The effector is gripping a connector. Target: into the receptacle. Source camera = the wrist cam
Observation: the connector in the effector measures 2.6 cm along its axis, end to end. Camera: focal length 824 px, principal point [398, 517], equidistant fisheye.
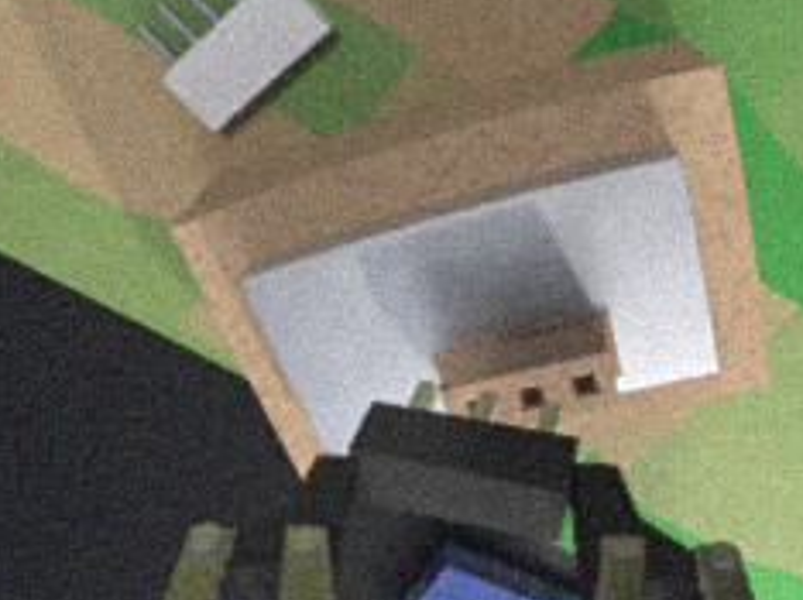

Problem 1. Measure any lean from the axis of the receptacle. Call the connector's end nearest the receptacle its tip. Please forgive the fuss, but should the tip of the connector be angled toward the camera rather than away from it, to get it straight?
No

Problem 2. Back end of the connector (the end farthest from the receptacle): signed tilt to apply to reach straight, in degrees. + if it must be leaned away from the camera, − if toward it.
-7°

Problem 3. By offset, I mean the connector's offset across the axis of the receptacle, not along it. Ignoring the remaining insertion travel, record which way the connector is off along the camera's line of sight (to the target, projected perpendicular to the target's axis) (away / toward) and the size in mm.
Toward, 15 mm

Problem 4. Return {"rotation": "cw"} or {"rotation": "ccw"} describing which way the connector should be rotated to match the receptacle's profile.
{"rotation": "ccw"}

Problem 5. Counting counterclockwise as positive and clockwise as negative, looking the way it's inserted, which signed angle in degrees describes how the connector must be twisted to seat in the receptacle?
18°

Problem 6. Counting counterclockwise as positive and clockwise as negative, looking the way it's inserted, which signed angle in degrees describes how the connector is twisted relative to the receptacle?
-18°

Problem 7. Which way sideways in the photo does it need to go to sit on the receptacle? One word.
right

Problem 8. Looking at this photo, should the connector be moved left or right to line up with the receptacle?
It should be moved right.

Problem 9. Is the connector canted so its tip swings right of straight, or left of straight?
Right

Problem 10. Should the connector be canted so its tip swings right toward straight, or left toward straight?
Left
